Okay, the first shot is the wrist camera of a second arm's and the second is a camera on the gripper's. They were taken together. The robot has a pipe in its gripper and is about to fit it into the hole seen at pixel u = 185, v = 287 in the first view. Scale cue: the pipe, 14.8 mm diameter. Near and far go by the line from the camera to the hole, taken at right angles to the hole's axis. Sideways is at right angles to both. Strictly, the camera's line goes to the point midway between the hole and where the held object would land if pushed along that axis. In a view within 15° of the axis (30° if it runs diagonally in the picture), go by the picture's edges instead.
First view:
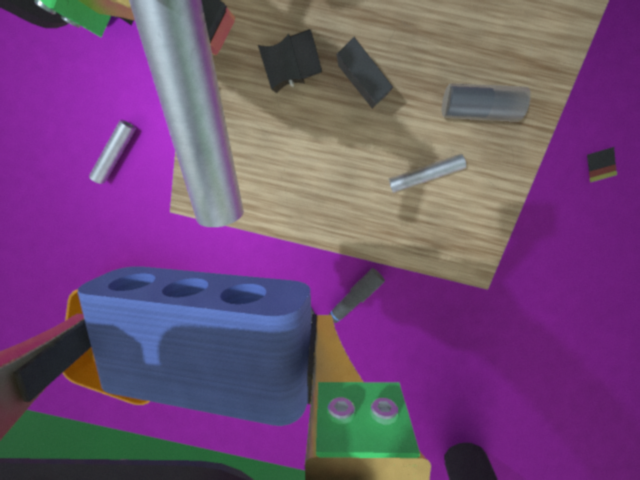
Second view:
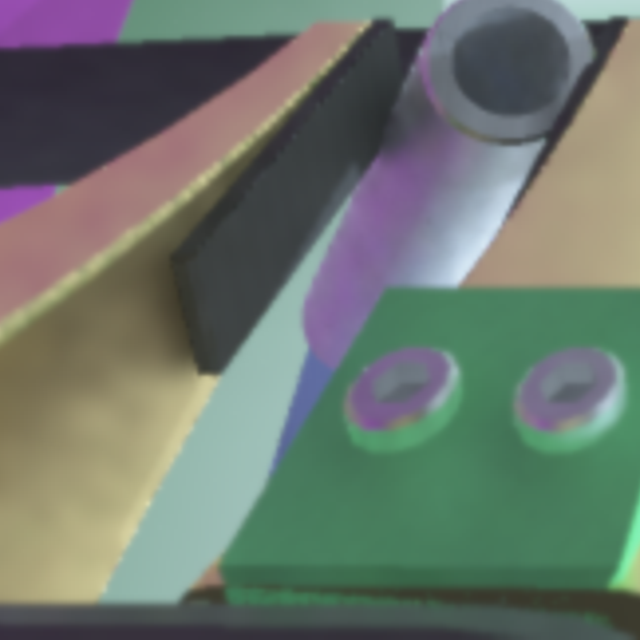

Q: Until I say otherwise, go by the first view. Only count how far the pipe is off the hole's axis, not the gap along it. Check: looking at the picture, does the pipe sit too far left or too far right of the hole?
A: Too far right
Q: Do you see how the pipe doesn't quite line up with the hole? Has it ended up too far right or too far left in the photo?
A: It's ended up too far right.
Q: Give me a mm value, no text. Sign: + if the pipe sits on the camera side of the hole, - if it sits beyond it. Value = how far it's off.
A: 8.2
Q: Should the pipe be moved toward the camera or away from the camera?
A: away from the camera
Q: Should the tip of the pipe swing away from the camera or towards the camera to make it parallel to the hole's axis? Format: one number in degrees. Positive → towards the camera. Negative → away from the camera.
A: 17
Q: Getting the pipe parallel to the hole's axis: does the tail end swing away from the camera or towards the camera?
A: away
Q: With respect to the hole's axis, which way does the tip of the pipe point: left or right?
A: right
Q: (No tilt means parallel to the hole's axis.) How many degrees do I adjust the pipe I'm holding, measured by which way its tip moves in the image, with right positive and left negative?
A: -8°
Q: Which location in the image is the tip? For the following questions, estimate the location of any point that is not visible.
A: (220, 214)
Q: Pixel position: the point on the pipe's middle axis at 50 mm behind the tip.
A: (172, 26)
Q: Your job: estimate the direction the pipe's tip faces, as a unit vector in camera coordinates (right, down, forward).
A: [0.04, 0.81, 0.58]
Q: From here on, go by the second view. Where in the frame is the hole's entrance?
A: (373, 503)
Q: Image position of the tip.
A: (369, 307)
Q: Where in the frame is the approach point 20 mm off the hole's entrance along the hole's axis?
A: (345, 469)
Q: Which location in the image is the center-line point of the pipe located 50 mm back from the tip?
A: (464, 143)
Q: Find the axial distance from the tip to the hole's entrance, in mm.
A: 26.7 mm
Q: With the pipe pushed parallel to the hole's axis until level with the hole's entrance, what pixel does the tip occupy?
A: (402, 367)
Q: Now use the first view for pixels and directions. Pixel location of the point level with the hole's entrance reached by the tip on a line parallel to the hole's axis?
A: (227, 290)
